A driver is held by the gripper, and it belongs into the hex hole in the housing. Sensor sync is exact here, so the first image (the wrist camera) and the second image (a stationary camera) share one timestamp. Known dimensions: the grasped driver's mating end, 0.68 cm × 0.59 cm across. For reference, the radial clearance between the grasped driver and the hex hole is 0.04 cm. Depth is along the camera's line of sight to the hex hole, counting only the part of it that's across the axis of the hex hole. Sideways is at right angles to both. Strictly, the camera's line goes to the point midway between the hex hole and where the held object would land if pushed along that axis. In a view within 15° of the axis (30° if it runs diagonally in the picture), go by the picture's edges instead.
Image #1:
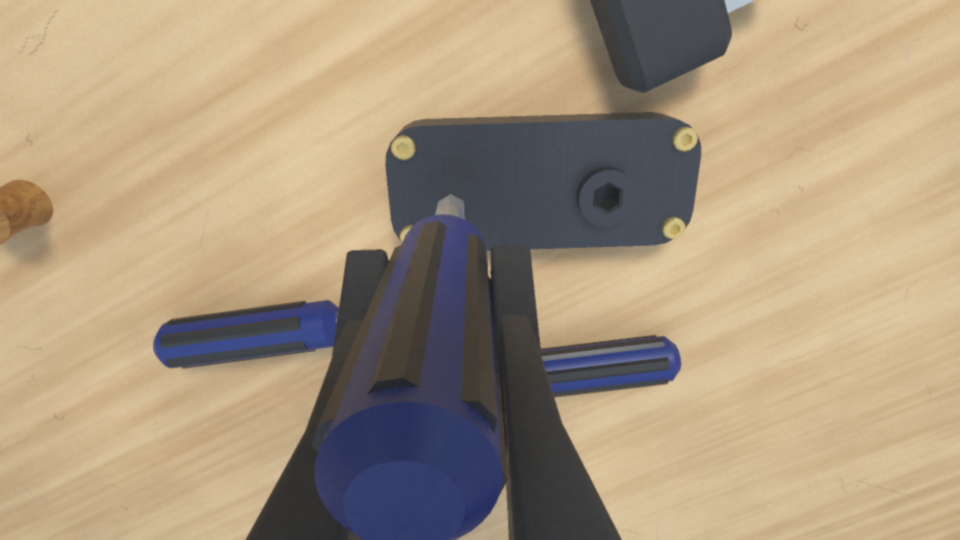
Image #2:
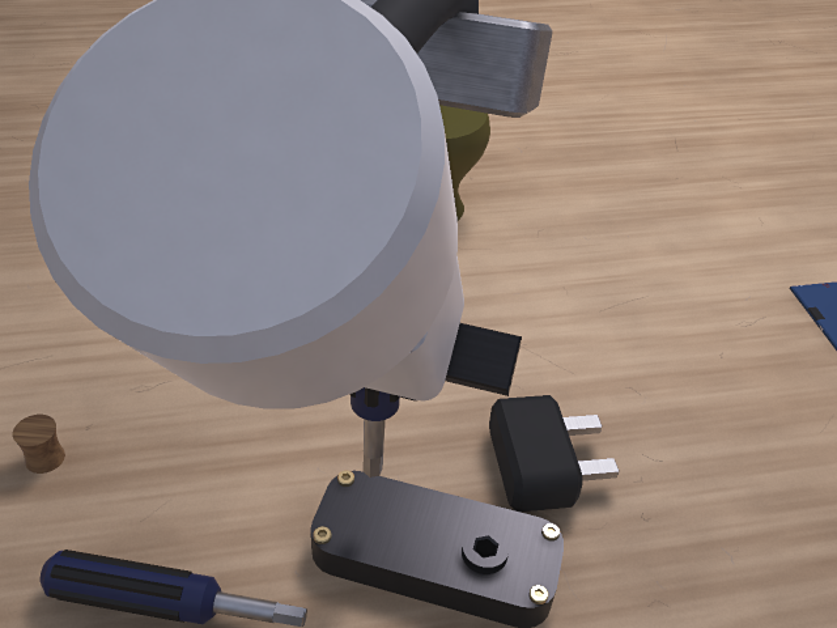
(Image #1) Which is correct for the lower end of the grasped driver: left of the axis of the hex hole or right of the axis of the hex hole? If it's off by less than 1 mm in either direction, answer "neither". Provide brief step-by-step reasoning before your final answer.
Leading end at (451, 207), hex hole at (608, 198)
Gap along the axis ≈ 19.4 mm
Pushed straight in, it lands at (454, 186)
Its miss has a component of 138.6 px left
Scale that way ≈ 3.7 px/mm
Offset = 138.6 / 3.7 = 37.5 mm
Answer: Left

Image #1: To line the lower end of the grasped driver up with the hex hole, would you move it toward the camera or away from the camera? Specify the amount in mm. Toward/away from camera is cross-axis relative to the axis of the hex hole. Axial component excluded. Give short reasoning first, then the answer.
Image #1: leading end at (451, 207), hex hole at (608, 198)
Image #2: leading end at (372, 470), hex hole at (485, 546)
Let g be the gap along the axis, d the offset away from image #1's camera, and s the offset to the right in image #1
s ≈ -37.4 mm
In image #1 it looks -22.3 mm out along the axis: 0.37 g + 0.87 d + 0.32 s = -22.3
In image #2 it looks 16.6 mm out along the axis: 0.55 g - 0.79 d + 0.26 s = 16.6
Solving: g = 19.1 mm, d = -20.0 mm
Answer: Away, 20.0 mm

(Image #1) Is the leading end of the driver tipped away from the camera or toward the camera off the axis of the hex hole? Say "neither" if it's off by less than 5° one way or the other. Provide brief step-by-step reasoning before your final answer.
If it were straight, the driver would be seen about 17° from end-on
It's seen about 15° from end-on
Its back end leans 17 - 15 = 2° toward the camera, so its leading end points away from the camera
Answer: neither
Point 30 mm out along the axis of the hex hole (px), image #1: (640, 235)
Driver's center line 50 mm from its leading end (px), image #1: (437, 295)
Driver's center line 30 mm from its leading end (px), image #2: (374, 409)
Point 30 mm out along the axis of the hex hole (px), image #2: (495, 494)
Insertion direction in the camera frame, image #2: [-0.04, 0.73, 0.68]
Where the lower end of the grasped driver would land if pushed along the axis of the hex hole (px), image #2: (372, 504)
